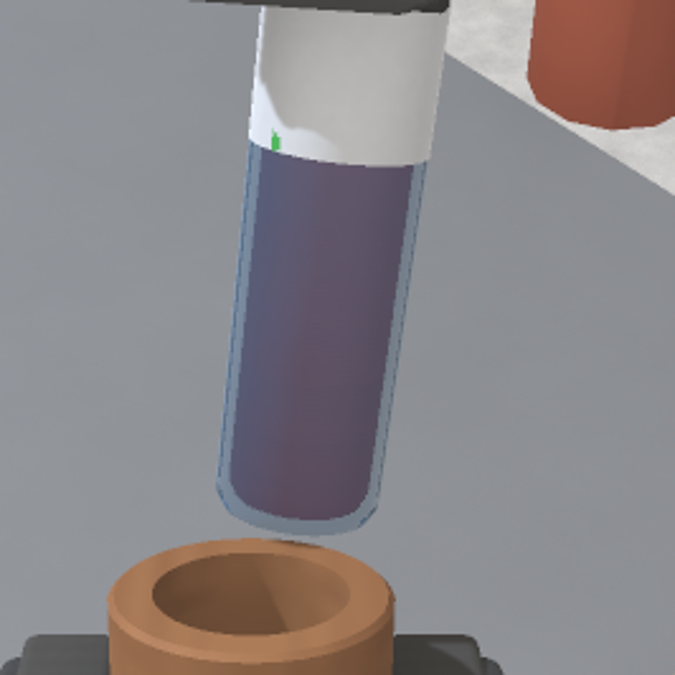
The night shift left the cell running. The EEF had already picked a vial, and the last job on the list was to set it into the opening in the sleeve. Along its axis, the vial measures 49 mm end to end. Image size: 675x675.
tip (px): (295, 506)
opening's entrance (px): (251, 592)
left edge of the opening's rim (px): (152, 591)
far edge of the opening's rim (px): (252, 552)
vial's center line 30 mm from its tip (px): (351, 40)
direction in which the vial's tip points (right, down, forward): [-0.10, 0.88, 0.46]
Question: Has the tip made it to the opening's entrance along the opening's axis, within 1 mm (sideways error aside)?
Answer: yes
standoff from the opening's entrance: 0.7 mm
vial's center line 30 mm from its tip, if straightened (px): (301, 37)
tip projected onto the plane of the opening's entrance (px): (295, 515)
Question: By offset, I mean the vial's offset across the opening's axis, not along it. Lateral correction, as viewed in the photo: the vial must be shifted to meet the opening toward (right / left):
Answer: Left
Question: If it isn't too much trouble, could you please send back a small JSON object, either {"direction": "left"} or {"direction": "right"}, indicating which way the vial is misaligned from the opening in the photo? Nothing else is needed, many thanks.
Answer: {"direction": "right"}
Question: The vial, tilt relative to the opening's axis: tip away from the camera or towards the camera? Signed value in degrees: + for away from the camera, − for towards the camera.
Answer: 0
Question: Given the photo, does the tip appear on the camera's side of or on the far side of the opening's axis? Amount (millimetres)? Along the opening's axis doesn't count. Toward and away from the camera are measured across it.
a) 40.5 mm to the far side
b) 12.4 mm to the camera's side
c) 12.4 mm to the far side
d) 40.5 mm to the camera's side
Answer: c
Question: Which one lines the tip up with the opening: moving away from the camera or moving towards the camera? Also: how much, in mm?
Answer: towards, 12.4 mm
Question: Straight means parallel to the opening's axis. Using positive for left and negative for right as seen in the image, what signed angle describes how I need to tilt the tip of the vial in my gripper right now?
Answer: -6°
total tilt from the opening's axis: 6 degrees
